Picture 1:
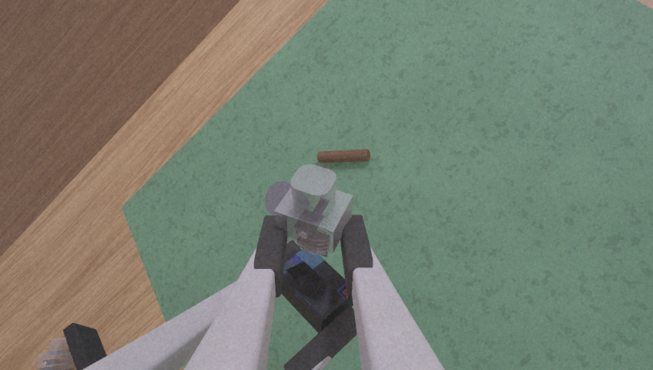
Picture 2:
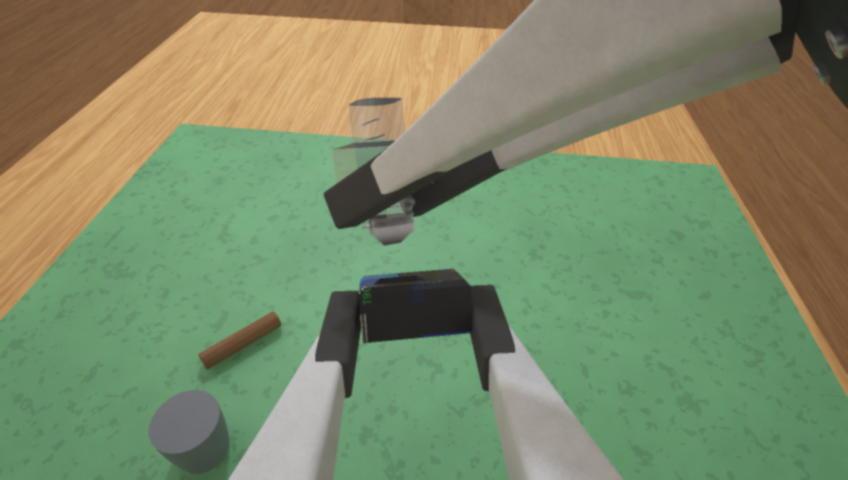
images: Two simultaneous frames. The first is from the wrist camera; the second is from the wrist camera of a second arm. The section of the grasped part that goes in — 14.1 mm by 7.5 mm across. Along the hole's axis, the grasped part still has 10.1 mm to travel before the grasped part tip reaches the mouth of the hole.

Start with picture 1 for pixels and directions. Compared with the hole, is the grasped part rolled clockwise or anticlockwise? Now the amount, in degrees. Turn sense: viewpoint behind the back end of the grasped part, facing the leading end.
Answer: Anticlockwise, 22.3°
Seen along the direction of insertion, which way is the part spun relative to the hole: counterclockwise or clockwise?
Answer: It's spun counterclockwise.
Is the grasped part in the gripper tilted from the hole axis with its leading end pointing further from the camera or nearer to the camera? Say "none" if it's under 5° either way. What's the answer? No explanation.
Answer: none
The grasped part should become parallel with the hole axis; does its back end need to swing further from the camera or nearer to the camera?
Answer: Nearer
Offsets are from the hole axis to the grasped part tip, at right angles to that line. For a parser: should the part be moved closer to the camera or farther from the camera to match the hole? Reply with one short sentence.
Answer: It should be moved closer to the camera.
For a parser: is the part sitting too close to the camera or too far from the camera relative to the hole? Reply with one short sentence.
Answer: It is too far from the camera.
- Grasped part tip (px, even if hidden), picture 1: (316, 250)
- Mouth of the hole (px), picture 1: (305, 275)
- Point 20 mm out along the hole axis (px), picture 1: (304, 250)
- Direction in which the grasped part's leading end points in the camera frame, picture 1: [0.00, 0.70, 0.71]
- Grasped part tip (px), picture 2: (390, 243)
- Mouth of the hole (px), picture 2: (399, 279)
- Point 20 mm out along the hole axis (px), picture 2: (394, 214)
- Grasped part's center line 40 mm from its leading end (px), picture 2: (376, 116)
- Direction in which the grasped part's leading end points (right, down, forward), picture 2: [0.10, 0.99, 0.13]
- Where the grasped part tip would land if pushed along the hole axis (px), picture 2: (392, 275)
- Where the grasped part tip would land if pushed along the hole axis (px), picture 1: (316, 262)
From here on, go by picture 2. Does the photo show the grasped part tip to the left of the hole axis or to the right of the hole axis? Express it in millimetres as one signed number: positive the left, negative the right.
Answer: 1.9
